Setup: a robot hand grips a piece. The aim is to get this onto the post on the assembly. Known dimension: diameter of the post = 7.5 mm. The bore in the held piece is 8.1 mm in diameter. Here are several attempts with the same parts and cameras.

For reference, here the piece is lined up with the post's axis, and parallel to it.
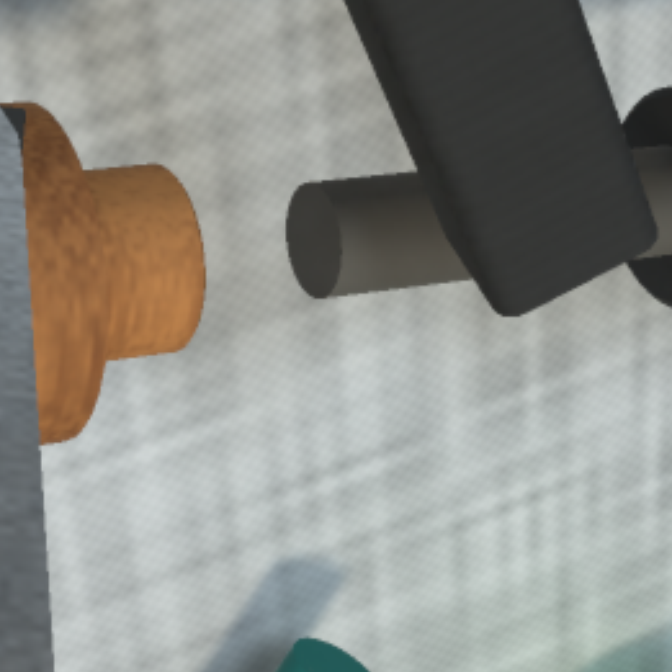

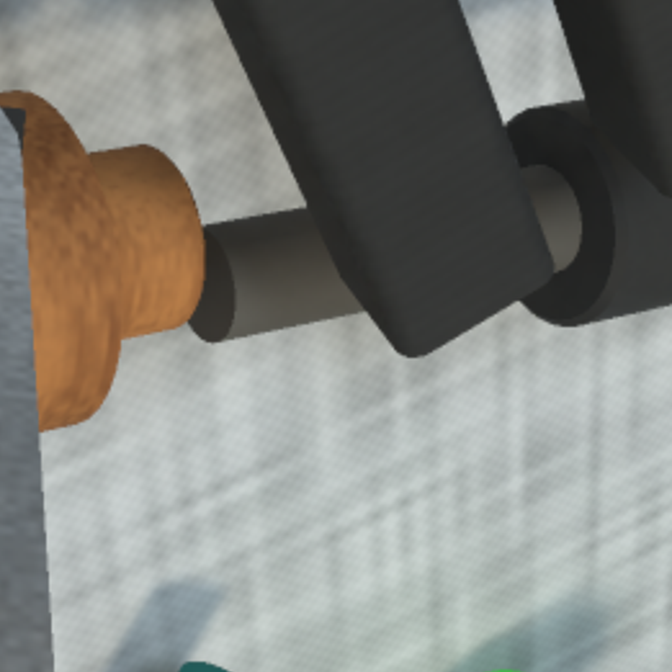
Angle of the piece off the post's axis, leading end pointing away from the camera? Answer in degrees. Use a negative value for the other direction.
0
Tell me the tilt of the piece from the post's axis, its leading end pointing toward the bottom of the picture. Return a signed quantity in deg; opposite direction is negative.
0
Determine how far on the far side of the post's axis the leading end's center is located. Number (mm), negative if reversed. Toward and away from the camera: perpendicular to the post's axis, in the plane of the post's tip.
0
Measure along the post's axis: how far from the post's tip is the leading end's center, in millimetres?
2 mm

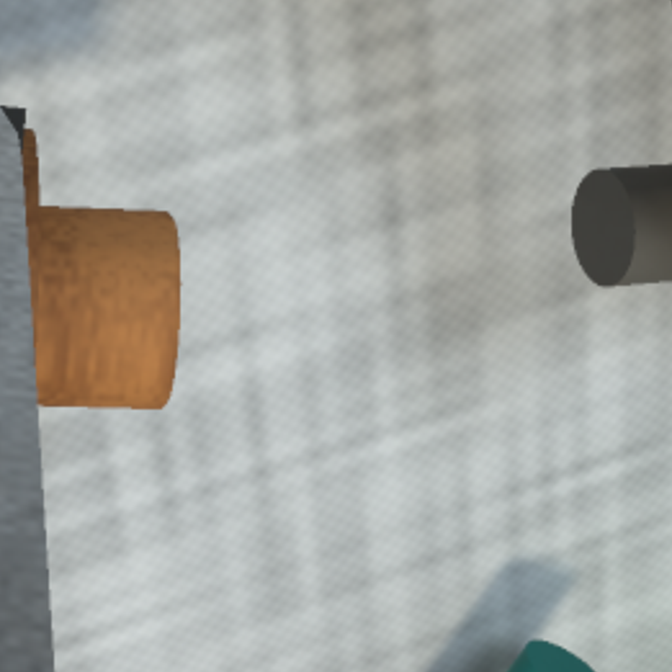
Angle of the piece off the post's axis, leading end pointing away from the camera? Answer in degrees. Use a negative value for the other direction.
-14
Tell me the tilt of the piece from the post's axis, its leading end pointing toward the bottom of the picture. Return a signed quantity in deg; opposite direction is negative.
7
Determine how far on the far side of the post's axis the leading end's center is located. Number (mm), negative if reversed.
2
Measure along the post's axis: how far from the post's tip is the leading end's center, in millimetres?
29 mm

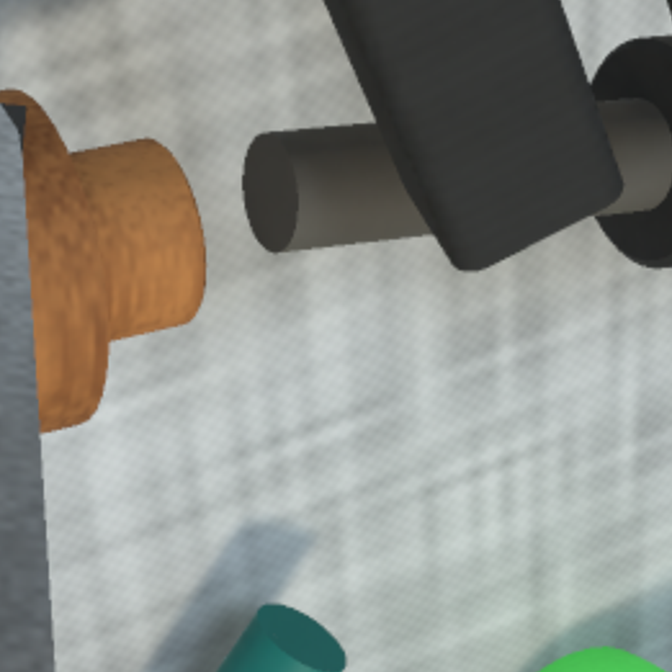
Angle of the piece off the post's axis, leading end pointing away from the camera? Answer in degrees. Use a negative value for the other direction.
-2
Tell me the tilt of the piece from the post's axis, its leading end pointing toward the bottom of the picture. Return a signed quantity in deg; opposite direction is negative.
-5
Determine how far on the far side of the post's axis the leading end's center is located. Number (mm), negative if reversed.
3
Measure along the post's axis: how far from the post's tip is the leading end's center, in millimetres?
6 mm

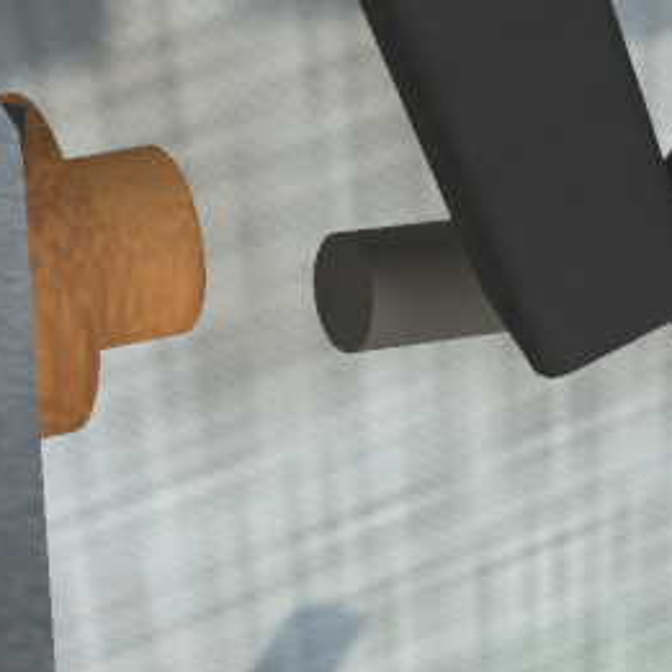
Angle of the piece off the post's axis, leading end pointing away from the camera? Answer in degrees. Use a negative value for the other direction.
-5
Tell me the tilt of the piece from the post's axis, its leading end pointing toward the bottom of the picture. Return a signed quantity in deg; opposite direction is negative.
-4
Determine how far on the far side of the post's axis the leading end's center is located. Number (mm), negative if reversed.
4
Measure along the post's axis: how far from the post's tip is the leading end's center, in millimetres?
9 mm

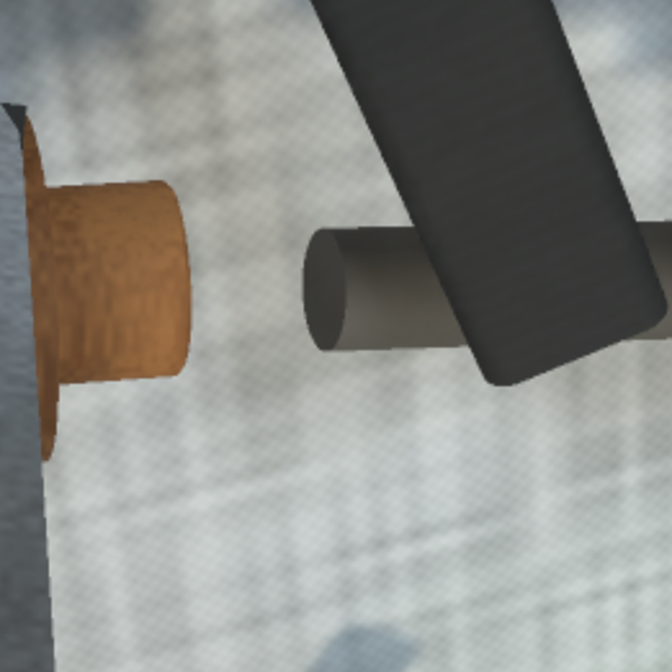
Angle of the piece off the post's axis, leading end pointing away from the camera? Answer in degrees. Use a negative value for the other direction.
-6
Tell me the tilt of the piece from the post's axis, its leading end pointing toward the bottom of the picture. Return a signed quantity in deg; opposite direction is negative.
-2
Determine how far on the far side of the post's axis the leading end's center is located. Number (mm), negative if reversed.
1
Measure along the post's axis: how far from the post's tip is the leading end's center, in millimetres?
9 mm

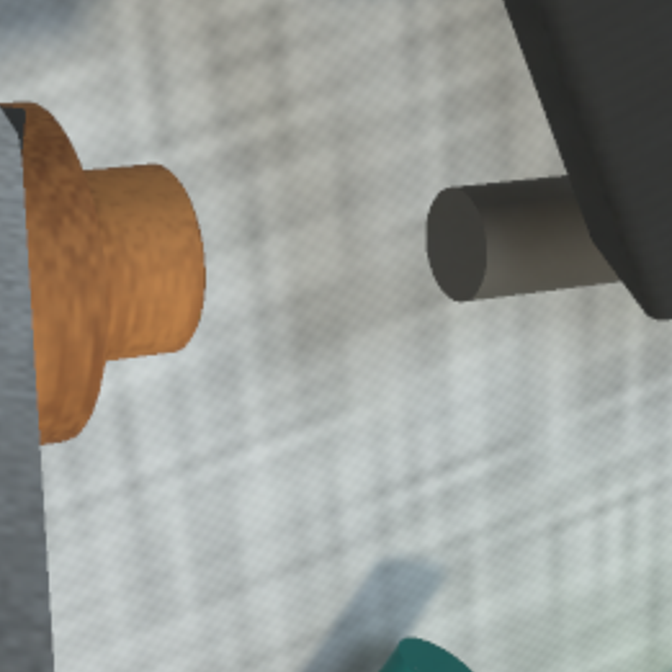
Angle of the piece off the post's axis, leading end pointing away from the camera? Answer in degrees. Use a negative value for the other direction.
0
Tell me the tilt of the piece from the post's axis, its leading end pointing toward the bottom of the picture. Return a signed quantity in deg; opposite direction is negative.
0
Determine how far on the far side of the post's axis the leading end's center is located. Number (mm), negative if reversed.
2
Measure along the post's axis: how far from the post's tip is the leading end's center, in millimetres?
20 mm

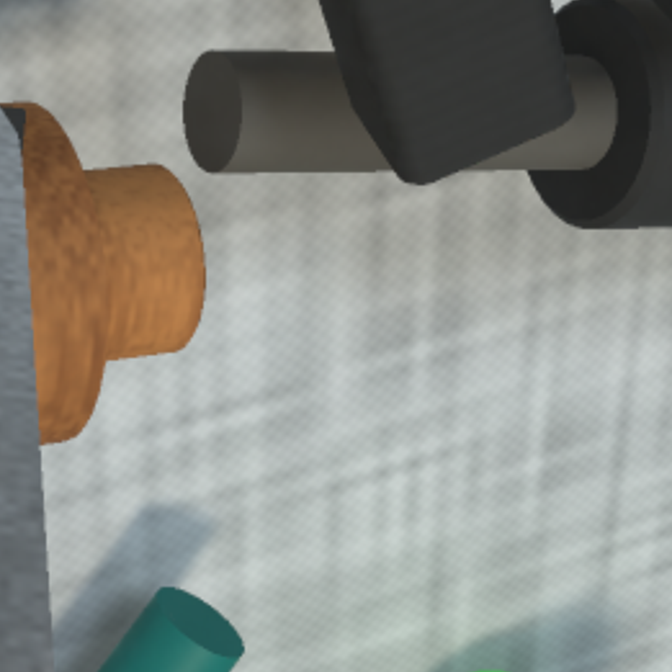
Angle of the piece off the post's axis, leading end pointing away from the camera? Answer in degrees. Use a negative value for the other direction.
-3
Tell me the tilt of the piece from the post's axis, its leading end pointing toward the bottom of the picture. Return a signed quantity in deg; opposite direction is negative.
-5
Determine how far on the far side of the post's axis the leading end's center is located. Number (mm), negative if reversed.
4
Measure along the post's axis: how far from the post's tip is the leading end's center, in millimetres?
1 mm
